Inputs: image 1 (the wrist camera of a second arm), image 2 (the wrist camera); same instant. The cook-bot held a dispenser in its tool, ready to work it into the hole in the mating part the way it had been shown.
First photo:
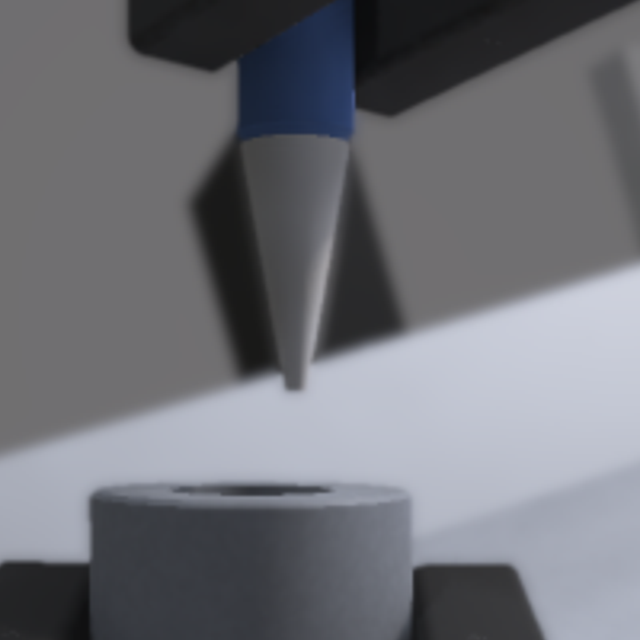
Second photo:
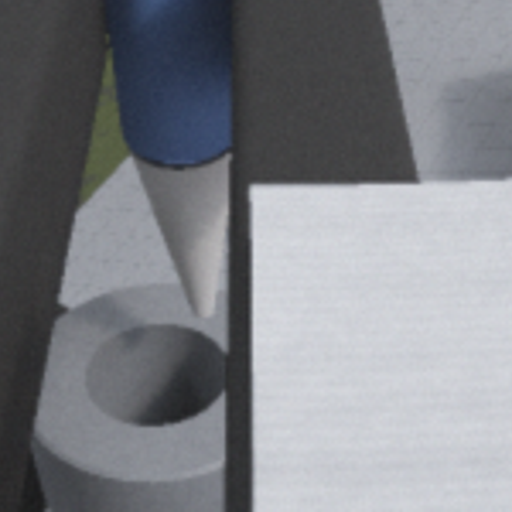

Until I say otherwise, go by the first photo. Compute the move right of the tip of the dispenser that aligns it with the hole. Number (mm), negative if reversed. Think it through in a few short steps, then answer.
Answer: Tip at (295, 391), hole at (250, 489)
Gap along the axis ≈ 7.3 mm
Pushed straight in, it lands at (295, 487)
Its miss has a component of 45.1 px right
Scale that way ≈ 13.29 px/mm
Offset = 45.1 / 13.29 = 3.4 mm
Answer: -3.4
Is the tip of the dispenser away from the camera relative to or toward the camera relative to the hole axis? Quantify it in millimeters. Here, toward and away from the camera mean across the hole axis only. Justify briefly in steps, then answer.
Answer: The first photo: tip at (295, 391), hole at (250, 489)
The second photo: tip at (202, 311), hole at (156, 373)
Let g be the gap along the axis, d the offset away from the first photo's camera, and s the offset to the right in the first photo
s ≈ 3.4 mm
In the first photo it looks 7.5 mm out along the axis: 1.0 g + 0.07 d = 7.5
In the second photo it looks 4.6 mm across the axis (right is positive): 0.72 d + 0.69 s = 4.6
Solving: g = 7.3 mm, d = 3.1 mm
Answer: Away, 3.1 mm
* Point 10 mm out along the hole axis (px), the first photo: (250, 355)
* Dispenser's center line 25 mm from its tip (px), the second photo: (176, 73)
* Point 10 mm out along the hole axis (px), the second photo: (143, 294)
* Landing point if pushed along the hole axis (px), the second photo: (210, 368)
